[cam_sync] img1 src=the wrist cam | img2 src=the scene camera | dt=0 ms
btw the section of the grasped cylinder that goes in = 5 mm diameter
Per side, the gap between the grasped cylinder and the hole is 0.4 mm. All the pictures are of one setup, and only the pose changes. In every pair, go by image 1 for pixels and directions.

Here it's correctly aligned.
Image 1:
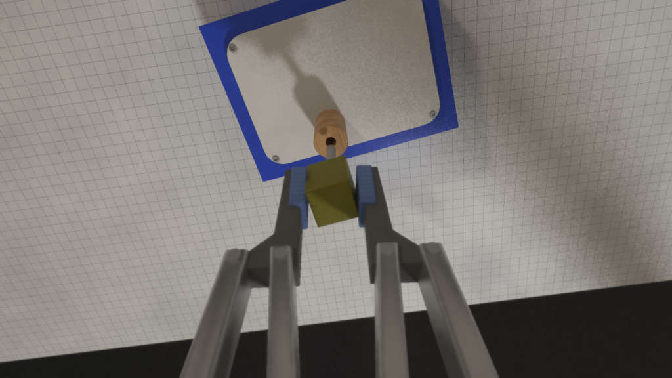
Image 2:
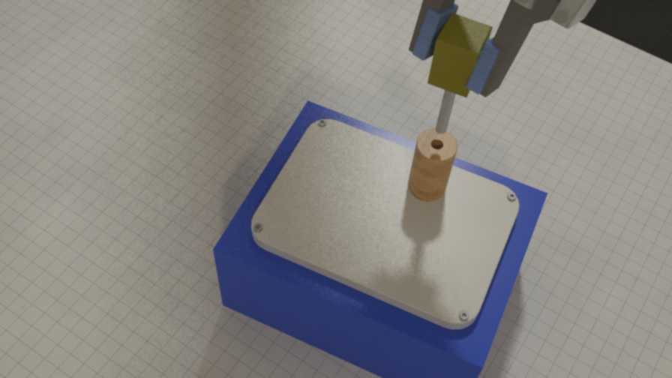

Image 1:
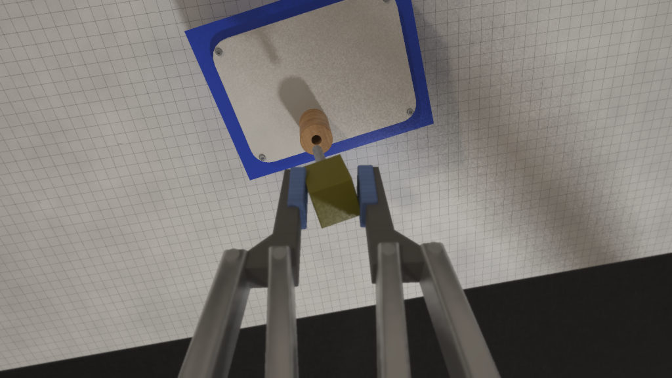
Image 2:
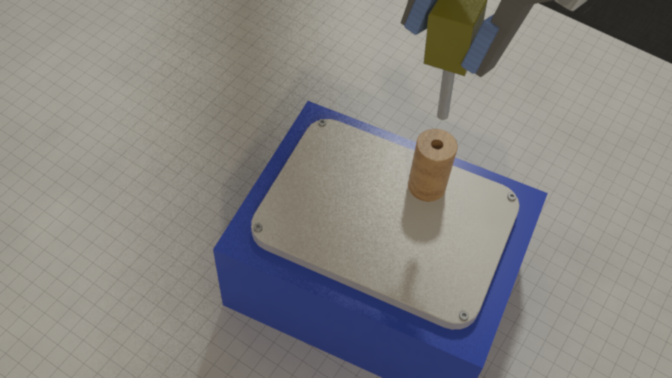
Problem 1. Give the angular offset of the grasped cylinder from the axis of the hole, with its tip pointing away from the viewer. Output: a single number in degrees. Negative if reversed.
-1
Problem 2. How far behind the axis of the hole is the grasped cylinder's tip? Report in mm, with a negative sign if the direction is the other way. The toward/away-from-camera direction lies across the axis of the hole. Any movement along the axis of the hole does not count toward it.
-3
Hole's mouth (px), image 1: [316, 140]
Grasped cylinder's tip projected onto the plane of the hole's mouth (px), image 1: [314, 134]

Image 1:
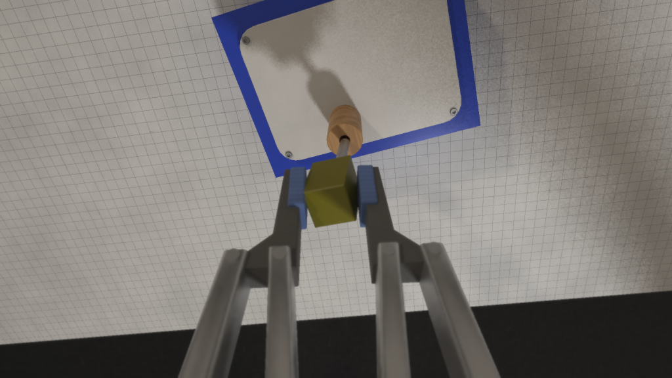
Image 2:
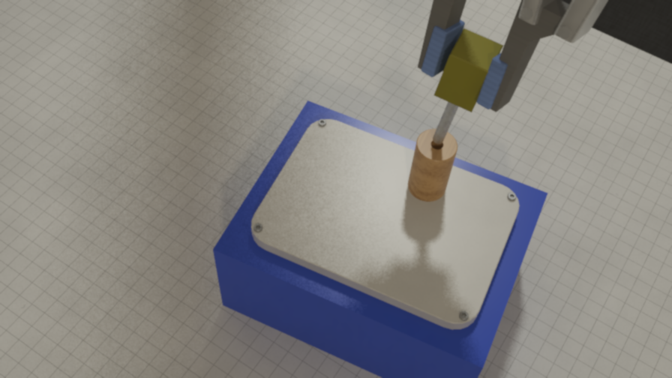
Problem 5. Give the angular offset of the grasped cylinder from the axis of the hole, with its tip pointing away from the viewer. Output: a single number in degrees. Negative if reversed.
-3
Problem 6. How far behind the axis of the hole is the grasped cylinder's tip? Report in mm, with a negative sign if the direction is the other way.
0
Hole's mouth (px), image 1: [344, 140]
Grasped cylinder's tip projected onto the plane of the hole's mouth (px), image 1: [345, 140]

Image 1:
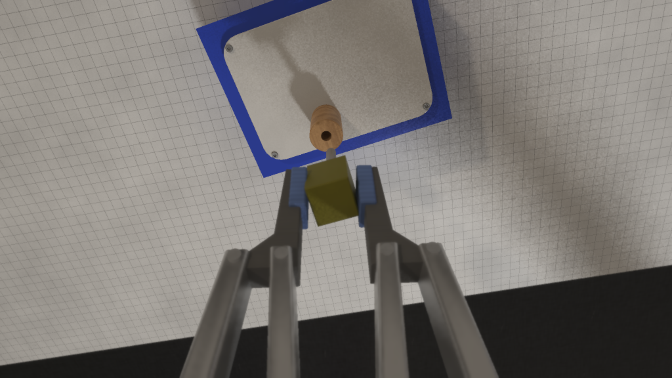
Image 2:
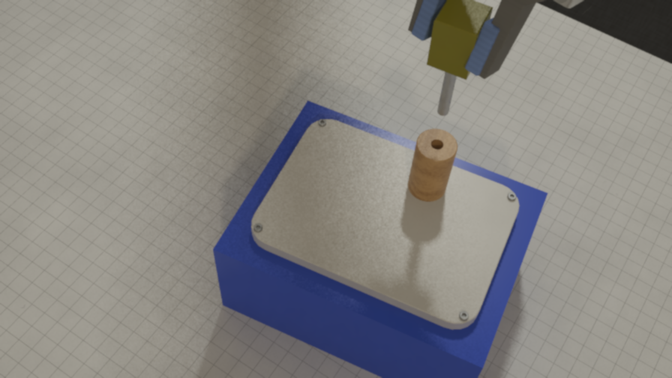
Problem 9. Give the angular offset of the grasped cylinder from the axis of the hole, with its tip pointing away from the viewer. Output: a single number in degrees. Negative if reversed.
+2
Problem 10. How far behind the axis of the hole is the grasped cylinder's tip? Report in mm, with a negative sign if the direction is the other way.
+2
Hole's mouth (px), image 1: [326, 136]
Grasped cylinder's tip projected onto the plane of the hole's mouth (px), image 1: [330, 140]
